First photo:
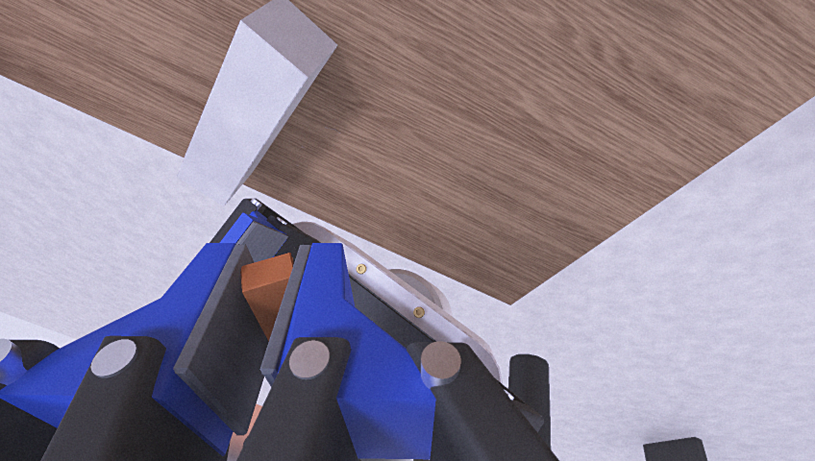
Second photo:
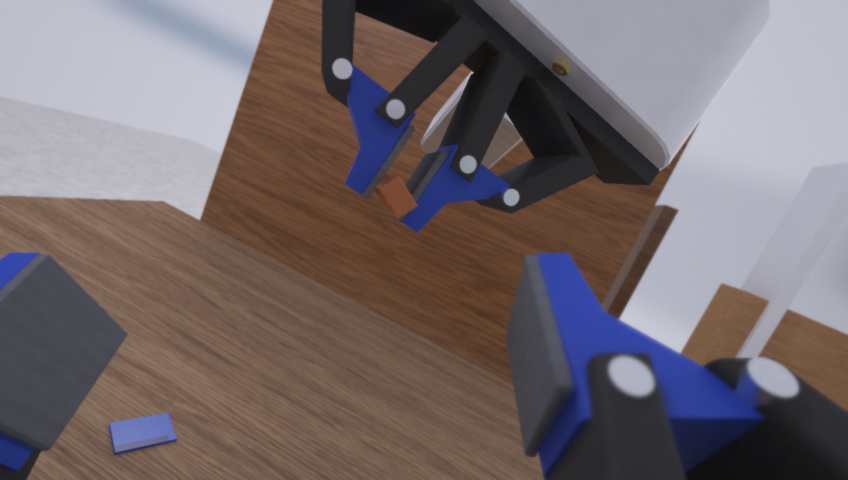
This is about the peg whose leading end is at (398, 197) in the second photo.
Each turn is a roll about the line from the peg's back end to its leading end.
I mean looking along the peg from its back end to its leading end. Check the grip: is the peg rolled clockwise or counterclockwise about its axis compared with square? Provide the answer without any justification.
Counterclockwise

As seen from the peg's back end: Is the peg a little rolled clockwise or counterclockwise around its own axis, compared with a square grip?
Counterclockwise

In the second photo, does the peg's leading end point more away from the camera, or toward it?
Toward

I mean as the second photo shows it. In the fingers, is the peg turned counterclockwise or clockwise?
Clockwise
